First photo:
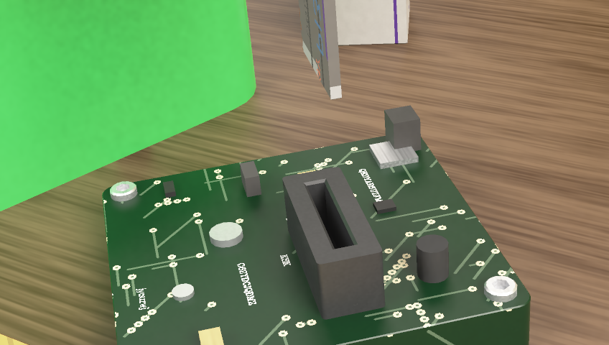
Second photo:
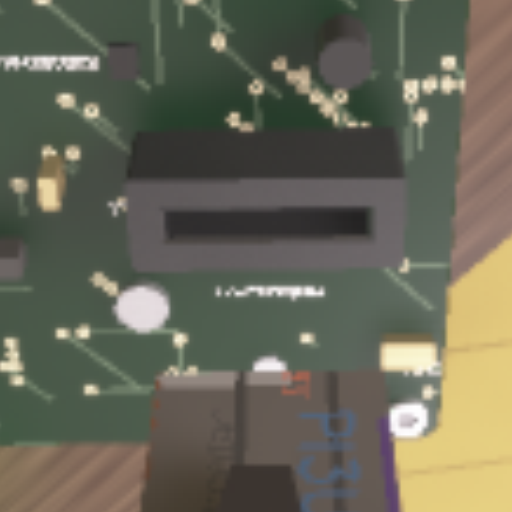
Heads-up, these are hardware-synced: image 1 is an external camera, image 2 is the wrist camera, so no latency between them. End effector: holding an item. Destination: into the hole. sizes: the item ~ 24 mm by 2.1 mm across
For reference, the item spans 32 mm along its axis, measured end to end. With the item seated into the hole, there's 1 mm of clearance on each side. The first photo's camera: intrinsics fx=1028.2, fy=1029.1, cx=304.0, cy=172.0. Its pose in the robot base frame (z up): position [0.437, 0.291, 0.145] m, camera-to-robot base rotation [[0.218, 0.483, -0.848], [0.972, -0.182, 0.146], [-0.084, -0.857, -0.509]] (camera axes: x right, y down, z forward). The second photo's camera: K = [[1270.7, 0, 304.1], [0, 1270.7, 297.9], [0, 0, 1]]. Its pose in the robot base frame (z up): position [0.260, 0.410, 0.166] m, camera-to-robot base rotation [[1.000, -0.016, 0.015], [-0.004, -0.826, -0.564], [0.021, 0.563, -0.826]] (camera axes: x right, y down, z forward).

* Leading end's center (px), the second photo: (271, 378)
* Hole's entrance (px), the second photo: (266, 225)
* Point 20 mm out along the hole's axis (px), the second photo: (266, 316)
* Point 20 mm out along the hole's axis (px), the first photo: (322, 128)
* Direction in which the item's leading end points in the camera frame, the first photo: [0.08, 0.86, 0.51]
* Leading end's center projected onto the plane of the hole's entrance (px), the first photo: (333, 212)
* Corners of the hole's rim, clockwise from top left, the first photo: (306, 183), (324, 180), (354, 243), (334, 247)
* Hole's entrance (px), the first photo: (329, 212)
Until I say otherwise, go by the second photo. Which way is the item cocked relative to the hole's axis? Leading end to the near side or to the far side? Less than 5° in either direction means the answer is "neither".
neither
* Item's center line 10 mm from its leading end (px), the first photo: (317, 25)
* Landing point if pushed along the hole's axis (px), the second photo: (271, 221)
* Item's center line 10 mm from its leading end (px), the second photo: (270, 439)
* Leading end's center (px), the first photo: (321, 73)
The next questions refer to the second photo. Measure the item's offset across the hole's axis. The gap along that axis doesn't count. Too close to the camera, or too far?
Too close.
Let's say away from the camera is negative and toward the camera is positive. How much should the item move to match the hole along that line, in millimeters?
-1 mm
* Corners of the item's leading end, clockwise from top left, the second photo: (156, 371), (384, 368), (383, 384), (158, 387)
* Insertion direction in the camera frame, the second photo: [-0.02, -0.56, 0.83]
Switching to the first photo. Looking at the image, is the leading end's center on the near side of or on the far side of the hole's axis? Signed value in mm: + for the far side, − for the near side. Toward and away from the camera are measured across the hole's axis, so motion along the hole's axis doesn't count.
0
